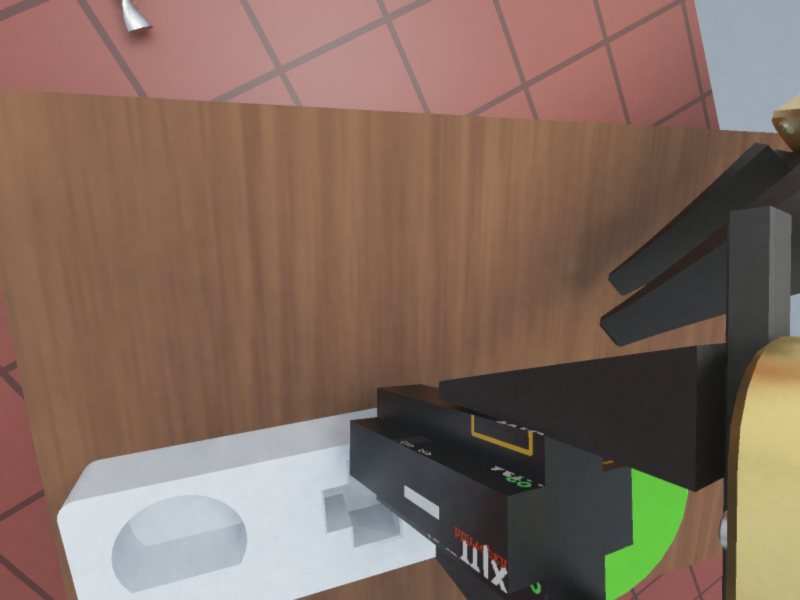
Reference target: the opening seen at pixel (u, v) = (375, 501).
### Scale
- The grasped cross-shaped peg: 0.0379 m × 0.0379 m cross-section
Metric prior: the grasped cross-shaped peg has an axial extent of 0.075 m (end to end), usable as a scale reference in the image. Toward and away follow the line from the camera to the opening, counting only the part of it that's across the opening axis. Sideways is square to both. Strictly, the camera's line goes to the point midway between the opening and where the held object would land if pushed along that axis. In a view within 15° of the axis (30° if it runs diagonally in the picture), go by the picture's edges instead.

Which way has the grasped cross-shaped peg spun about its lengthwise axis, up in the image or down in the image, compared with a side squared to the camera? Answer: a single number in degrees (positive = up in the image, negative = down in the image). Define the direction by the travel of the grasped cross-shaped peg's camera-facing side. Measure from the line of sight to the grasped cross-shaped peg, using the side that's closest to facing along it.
-28
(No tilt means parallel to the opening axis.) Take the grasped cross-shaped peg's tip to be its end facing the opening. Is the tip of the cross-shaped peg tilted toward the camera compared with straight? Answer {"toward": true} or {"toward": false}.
{"toward": false}
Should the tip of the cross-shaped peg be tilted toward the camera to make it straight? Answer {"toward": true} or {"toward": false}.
{"toward": true}
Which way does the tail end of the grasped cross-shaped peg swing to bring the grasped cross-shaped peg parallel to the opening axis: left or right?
Left
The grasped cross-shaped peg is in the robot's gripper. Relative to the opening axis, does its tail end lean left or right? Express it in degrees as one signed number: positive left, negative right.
-17
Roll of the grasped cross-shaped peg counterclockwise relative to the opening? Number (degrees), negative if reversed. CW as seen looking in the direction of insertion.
-9
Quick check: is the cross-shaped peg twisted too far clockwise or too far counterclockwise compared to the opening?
clockwise
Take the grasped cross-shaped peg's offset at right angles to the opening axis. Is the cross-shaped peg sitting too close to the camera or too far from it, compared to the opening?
Too close
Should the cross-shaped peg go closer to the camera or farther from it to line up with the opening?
Farther
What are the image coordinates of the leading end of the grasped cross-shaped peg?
x=399, y=439
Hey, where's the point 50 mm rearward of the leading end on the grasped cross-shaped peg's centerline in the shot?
x=495, y=485
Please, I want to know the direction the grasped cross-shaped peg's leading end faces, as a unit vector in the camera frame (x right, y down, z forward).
[-0.49, 0.04, 0.87]
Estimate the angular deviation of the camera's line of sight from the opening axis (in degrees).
40°
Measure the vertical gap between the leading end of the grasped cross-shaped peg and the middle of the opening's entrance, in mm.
12.6 mm
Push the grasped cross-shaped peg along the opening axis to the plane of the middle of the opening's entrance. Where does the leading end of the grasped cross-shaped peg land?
x=389, y=422
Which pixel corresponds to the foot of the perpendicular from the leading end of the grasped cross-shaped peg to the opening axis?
x=384, y=523
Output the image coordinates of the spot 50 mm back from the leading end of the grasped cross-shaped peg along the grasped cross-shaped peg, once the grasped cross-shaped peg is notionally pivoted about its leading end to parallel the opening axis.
x=461, y=542
